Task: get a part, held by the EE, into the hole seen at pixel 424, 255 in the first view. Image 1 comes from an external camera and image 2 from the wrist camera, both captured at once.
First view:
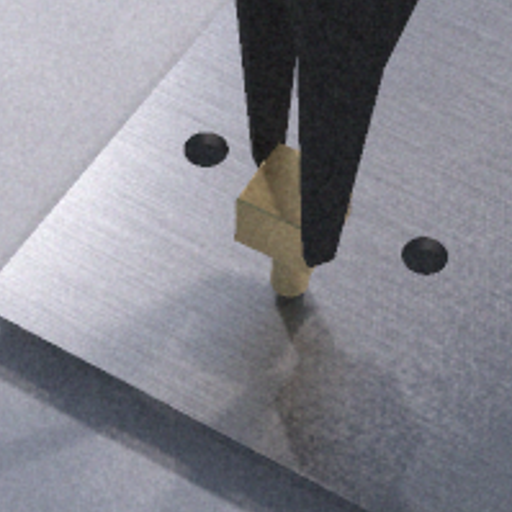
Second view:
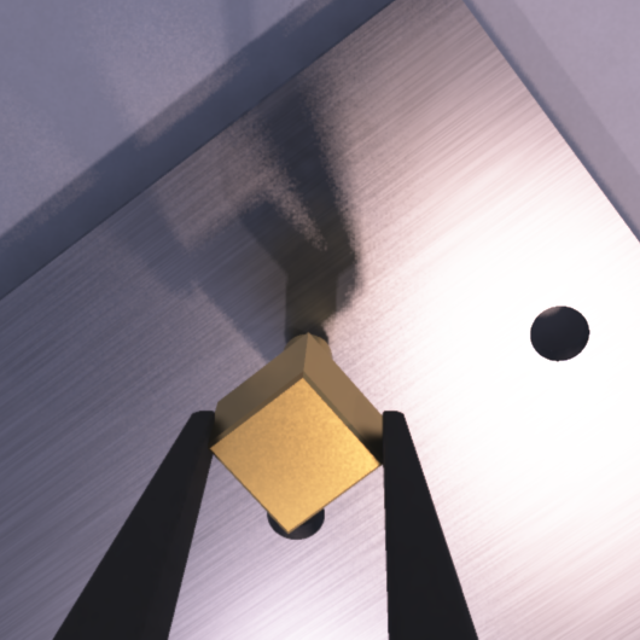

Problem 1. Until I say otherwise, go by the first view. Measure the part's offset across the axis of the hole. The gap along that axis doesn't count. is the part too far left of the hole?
yes

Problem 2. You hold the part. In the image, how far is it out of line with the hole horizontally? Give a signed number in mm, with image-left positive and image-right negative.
+25.6 mm

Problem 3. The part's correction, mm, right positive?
25.6 mm

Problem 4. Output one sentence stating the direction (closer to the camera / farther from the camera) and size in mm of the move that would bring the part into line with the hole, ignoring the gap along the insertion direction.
Move it 11.0 mm farther from the camera.
